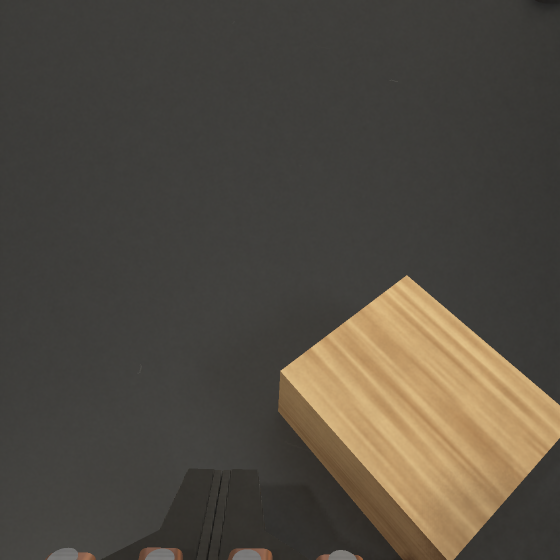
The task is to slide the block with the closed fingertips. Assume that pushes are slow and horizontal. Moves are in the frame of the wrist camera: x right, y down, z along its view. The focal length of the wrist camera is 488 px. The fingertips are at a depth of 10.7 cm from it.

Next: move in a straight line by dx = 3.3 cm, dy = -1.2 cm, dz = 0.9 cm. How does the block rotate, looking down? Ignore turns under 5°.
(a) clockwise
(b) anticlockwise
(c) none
c

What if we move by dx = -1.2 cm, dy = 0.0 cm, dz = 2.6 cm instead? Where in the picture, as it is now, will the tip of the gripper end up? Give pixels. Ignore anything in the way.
[188, 452]

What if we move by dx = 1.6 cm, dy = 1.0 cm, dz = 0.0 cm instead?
[296, 538]

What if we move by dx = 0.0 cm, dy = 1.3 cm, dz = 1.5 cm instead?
[230, 520]

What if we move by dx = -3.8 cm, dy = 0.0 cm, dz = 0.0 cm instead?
[51, 494]
